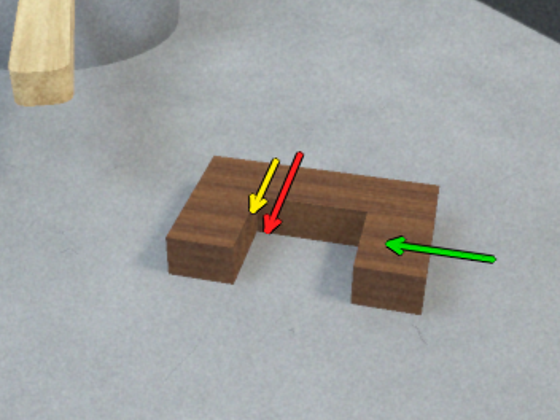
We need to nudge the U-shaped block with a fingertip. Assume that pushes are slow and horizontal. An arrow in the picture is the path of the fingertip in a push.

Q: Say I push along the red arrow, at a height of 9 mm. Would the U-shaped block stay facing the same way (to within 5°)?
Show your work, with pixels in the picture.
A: The push goes from (299, 154) to (267, 230).
In the picture, it goes mostly down.
The center of mass is at (310, 221).
The push's line passes left of the center of mass.
Pushing down, left of the center of mass, turns it counterclockwise.
Answer: No
